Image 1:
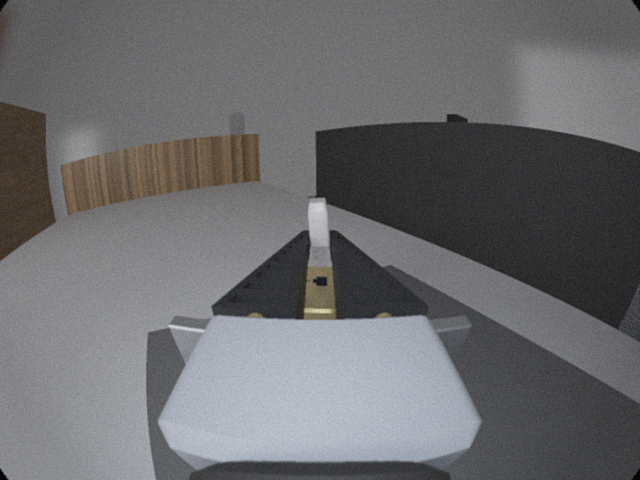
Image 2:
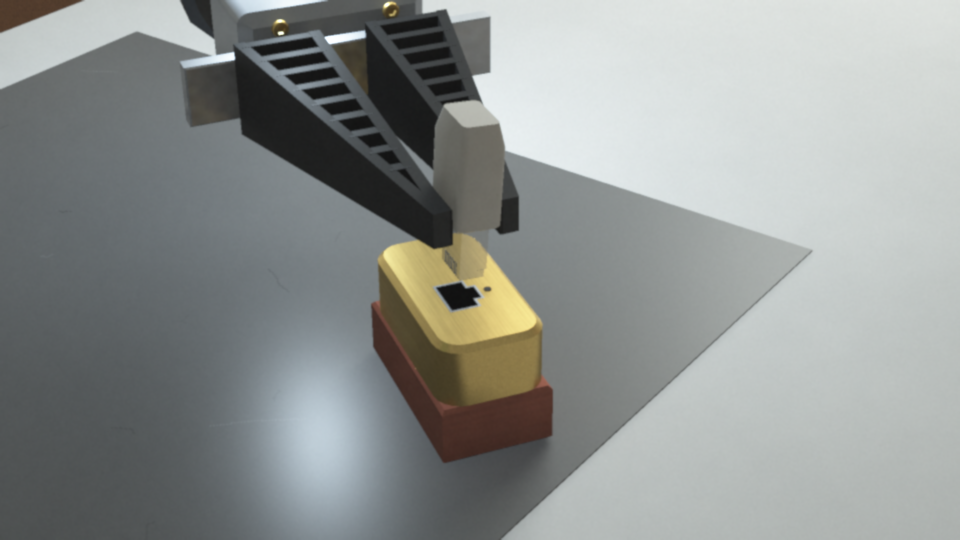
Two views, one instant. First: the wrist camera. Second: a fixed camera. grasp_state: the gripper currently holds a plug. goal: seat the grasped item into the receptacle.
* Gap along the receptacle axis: 11.2 mm
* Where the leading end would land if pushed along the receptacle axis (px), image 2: x=462, y=305
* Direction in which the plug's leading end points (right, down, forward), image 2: [-0.06, 0.87, 0.50]
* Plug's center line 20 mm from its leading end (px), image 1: x=319, y=235
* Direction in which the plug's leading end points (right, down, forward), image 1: [0.07, 0.94, 0.35]
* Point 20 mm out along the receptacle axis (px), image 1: x=321, y=254
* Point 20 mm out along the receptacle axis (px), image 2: x=455, y=229
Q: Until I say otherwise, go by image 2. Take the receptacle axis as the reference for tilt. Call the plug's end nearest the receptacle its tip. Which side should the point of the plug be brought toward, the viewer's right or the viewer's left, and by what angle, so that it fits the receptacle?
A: The viewer's right, 4°
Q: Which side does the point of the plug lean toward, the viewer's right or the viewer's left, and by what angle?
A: The viewer's left, 4°
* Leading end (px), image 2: x=462, y=268
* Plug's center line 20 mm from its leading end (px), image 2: x=466, y=197
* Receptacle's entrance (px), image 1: x=321, y=281
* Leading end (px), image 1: x=321, y=263
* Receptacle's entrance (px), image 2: x=456, y=296
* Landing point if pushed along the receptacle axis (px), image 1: x=321, y=277
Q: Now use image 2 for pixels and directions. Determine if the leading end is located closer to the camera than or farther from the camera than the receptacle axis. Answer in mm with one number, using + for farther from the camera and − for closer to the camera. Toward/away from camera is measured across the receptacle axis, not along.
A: -4.4
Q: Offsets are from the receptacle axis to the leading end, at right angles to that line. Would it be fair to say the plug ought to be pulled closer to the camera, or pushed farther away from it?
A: pushed
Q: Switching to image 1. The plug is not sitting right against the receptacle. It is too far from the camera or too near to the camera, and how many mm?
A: Too far from the camera, by 4.7 mm.
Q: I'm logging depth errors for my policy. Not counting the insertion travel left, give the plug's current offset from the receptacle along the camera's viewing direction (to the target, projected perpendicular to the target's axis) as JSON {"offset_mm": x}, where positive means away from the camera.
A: {"offset_mm": 4.7}
